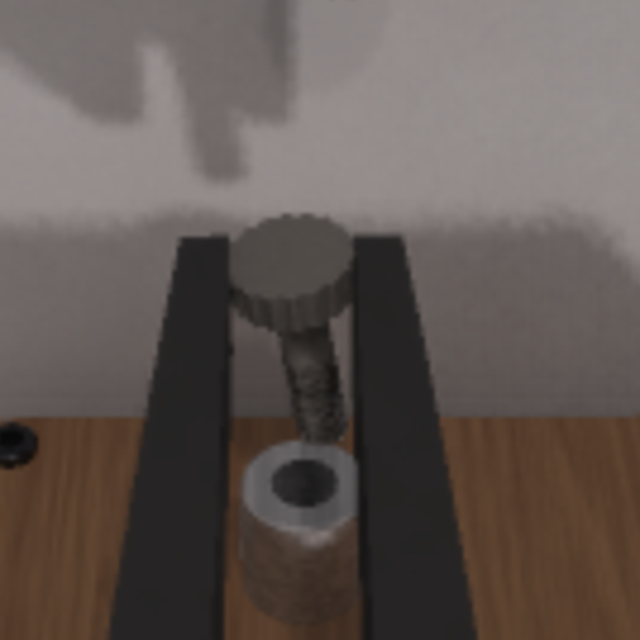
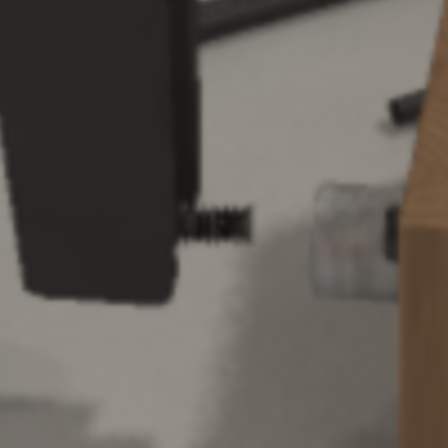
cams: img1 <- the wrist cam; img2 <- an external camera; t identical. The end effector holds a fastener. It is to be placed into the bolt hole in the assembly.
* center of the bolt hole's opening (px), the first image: (304, 482)
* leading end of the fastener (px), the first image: (323, 429)
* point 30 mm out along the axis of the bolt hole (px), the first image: (305, 244)
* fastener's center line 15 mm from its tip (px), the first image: (300, 313)
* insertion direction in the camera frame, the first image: [0.00, 0.81, 0.59]
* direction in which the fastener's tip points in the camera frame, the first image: [0.14, 0.79, 0.59]
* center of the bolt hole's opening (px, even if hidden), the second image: (315, 239)
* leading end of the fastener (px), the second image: (253, 224)
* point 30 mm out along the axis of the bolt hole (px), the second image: (43, 218)
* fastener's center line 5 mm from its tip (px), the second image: (207, 224)
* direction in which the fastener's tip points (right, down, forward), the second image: [1.00, -0.01, -0.02]
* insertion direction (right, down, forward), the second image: [0.99, 0.09, -0.13]
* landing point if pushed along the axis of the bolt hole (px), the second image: (318, 229)
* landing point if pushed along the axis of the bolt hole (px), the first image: (323, 481)
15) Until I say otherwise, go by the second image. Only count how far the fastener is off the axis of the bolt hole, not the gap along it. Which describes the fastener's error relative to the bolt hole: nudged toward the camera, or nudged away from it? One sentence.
It's nudged away from the camera.
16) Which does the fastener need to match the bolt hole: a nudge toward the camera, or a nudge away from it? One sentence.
It needs a nudge toward the camera.
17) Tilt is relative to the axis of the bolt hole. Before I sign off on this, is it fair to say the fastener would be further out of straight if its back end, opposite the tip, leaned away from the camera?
No
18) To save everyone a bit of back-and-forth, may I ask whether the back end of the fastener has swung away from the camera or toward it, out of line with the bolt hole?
Toward
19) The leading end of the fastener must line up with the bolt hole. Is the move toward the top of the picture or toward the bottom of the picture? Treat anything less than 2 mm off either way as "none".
none
